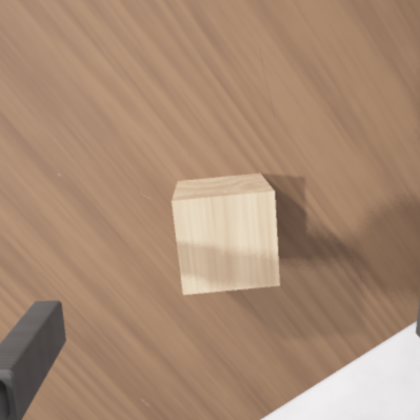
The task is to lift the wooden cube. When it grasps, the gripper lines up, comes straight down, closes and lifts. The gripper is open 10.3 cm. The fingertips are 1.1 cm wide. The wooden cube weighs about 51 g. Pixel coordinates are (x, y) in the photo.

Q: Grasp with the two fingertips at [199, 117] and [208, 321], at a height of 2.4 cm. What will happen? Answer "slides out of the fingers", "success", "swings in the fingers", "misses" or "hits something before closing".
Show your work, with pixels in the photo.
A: Way in: clear.
The fingers overlap it by 1.9 cm from their tips.
Width at the pads: 4.3 cm
Once gripped, the pads press on it head-on.
Weight: about 51 g
Center of mass: [224, 229], 1.0 cm horizontally from the middle of where it's gripped
The pads can hold that.
Answer: success
